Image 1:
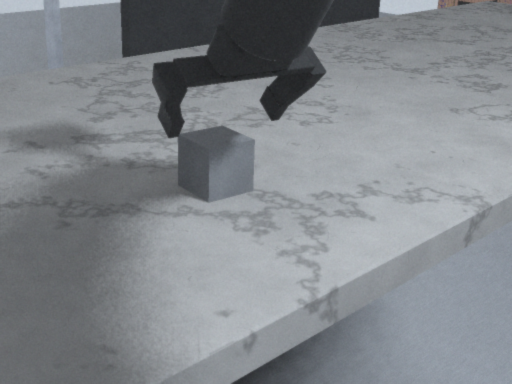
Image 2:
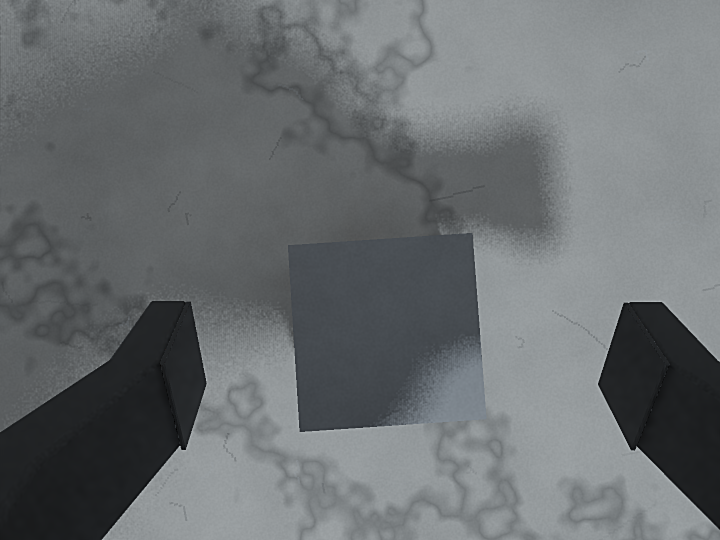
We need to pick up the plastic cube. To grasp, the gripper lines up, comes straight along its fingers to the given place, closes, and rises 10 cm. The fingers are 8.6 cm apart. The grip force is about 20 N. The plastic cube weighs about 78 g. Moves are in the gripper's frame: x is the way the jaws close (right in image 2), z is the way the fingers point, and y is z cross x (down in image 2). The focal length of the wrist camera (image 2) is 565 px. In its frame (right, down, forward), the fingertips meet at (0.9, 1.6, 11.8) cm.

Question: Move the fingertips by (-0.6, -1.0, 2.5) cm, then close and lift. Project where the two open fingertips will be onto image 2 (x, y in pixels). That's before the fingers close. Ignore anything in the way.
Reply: (194, 244) and (557, 245)

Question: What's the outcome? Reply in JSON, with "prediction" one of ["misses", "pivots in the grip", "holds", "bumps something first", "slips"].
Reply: {"prediction": "holds"}
